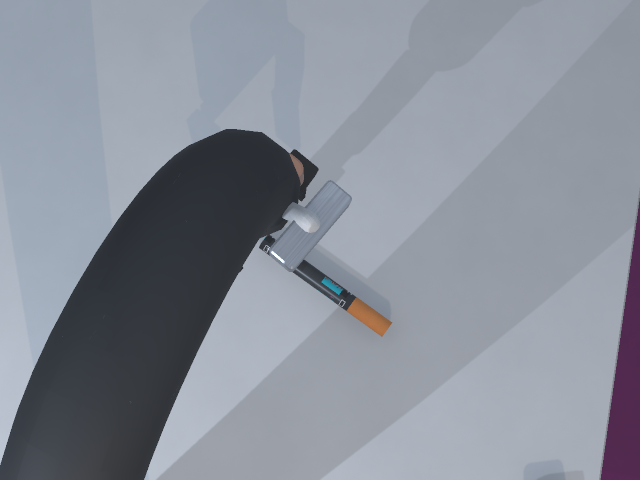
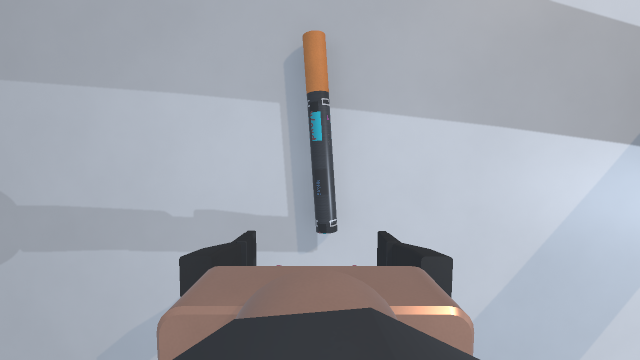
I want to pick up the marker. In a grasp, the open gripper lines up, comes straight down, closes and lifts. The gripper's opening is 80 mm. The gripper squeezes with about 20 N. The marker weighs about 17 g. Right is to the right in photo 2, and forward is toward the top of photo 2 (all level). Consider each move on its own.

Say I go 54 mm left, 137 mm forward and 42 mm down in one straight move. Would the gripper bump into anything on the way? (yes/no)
yes

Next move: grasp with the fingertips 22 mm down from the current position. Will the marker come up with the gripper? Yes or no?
Yes

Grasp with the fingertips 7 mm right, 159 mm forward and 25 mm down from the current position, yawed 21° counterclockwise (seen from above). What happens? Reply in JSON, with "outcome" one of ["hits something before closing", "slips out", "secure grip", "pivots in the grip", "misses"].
{"outcome": "slips out"}

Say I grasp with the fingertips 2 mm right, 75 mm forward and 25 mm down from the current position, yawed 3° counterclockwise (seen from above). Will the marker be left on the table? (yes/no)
no

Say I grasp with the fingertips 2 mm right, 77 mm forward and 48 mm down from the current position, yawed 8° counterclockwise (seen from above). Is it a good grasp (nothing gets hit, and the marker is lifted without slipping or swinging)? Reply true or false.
false

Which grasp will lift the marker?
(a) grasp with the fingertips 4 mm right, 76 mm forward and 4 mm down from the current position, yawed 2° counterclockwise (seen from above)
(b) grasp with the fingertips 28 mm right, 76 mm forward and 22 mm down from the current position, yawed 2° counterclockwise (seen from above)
(b)

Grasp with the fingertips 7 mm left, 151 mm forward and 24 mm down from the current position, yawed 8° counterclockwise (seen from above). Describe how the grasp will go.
It's held firmly, and lifts cleanly.

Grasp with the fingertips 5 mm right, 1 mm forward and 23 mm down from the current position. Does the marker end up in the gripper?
Yes.

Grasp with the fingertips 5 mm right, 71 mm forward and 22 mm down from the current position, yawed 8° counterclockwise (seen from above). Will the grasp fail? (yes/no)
no
